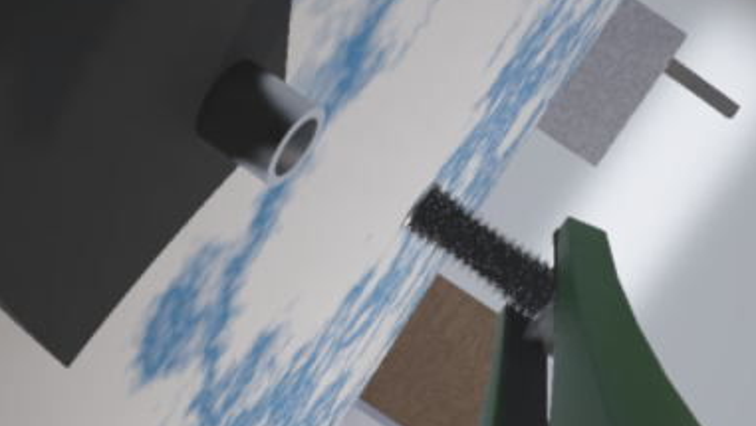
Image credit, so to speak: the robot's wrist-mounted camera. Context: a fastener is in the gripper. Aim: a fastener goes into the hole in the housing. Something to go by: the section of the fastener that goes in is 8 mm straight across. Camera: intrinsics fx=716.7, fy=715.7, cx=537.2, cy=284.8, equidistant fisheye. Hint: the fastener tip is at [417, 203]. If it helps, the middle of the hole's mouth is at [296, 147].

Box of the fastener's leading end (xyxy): [400, 179, 435, 228]
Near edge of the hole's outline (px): [287, 141]
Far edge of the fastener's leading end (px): [420, 205]
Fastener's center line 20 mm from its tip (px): [545, 294]
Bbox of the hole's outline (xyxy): [274, 117, 317, 176]
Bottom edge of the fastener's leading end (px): [400, 228]
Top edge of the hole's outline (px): [316, 118]
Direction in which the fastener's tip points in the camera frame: [-0.81, -0.58, -0.09]
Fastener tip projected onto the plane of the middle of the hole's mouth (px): [314, 134]
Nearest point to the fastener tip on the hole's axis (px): [403, 219]
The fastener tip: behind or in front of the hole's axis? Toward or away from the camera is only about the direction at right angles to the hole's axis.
Behind
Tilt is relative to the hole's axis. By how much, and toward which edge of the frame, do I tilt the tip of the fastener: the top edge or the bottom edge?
2° toward the bottom edge
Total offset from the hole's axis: 4 mm
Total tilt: 2 deg
